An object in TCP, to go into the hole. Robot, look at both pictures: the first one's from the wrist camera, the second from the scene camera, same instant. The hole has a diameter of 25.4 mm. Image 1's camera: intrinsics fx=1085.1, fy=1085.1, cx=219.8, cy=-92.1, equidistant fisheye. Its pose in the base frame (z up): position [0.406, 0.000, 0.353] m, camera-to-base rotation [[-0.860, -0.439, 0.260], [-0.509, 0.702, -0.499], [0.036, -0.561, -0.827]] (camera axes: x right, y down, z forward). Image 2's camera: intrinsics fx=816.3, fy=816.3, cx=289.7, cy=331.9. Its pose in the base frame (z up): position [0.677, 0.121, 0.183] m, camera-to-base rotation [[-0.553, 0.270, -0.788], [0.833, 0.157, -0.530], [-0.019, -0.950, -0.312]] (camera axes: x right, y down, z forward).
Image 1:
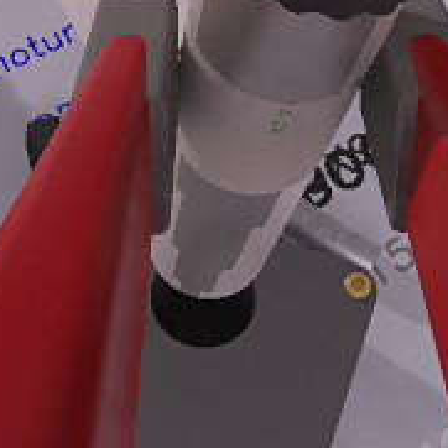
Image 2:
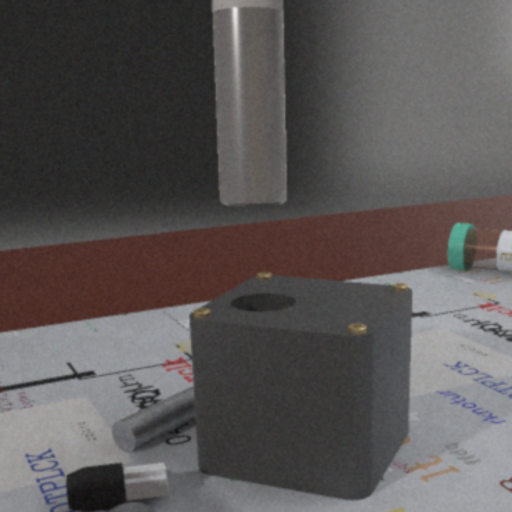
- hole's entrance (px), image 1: [203, 296]
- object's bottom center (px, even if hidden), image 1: [207, 242]
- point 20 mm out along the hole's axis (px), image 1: [205, 275]
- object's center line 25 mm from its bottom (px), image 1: [221, 204]
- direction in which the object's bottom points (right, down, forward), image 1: [-0.11, 0.56, 0.82]
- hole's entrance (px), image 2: [263, 302]
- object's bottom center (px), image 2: [253, 203]
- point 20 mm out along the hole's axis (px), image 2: [261, 251]
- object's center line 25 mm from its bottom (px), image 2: [251, 133]
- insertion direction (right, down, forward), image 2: [0.02, 0.95, 0.31]
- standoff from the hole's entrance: 38 mm
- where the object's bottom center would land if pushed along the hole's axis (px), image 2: [256, 302]
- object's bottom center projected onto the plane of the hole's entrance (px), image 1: [203, 287]
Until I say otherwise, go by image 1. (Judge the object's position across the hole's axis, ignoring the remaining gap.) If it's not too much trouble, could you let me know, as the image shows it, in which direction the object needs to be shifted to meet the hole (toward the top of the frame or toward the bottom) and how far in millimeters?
Toward the bottom of the frame, 2 mm
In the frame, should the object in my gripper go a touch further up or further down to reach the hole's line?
down
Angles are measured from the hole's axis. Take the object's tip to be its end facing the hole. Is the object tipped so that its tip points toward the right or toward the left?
Its tip points toward the left.
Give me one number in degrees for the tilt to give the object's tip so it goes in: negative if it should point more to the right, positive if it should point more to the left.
-4°
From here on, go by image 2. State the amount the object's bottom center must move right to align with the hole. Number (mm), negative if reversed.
+2
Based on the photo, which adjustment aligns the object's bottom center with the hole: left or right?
right
